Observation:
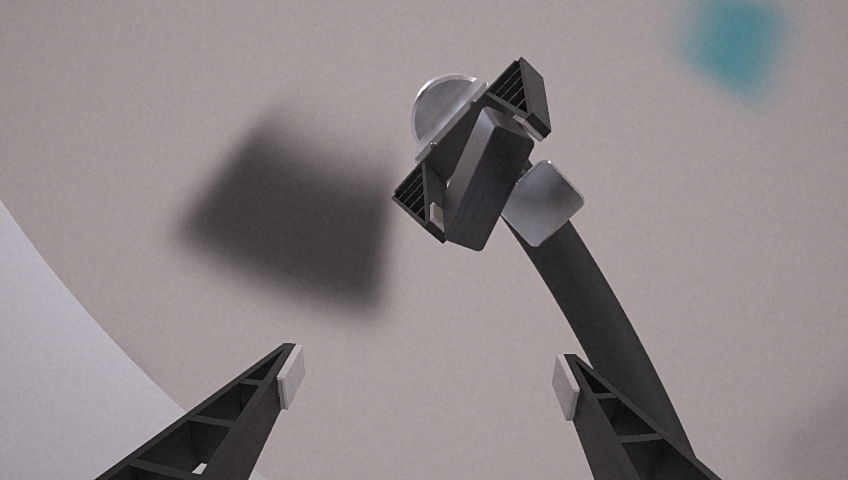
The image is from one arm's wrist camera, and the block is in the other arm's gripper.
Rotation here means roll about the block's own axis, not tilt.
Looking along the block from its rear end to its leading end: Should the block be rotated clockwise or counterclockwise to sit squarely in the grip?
Counterclockwise
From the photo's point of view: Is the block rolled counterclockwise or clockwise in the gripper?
Counterclockwise
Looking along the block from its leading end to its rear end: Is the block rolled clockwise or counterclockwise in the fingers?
Counterclockwise
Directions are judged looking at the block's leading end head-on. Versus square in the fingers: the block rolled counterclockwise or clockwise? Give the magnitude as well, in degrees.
20° counterclockwise
